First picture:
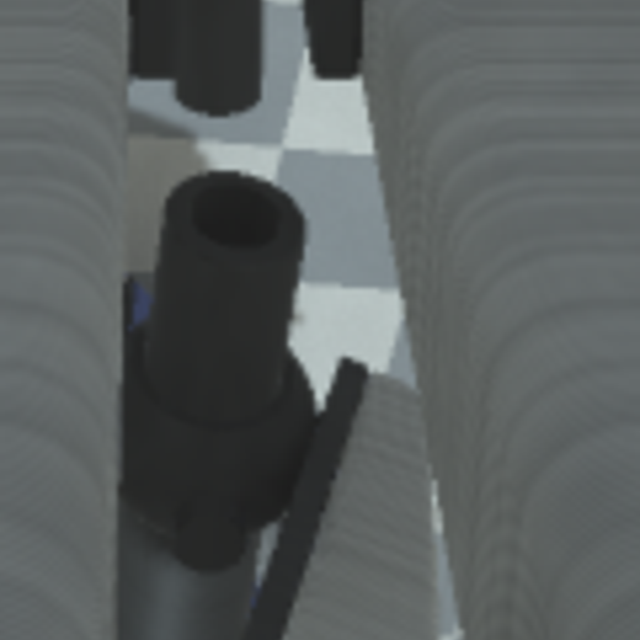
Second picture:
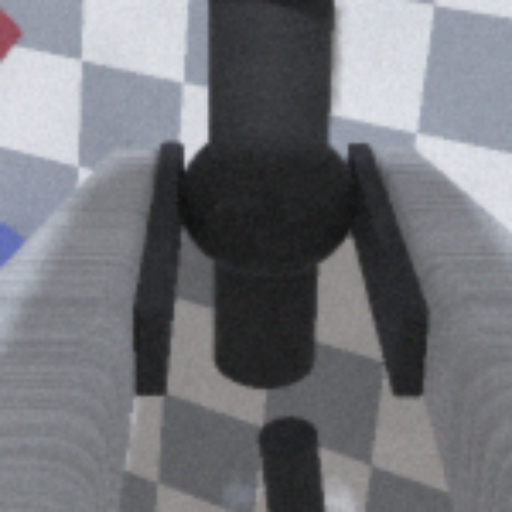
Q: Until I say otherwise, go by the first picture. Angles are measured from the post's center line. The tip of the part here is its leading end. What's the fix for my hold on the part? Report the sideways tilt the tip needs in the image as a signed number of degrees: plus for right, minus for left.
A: -7°
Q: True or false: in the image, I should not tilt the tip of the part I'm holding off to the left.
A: False
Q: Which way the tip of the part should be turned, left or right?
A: It should be turned to the left.
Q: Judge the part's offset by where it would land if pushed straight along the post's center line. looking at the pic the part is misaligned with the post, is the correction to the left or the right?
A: to the left
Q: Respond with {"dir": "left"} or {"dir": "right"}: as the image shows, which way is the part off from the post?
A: {"dir": "right"}
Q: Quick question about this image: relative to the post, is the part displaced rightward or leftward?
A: It's displaced rightward.
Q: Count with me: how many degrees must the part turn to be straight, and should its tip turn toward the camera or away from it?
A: 2 degrees, away from the camera.
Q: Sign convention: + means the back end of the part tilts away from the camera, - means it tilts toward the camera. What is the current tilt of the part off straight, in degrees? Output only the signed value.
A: +2
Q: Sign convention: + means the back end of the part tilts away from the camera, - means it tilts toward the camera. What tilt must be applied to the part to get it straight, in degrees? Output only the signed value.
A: -2
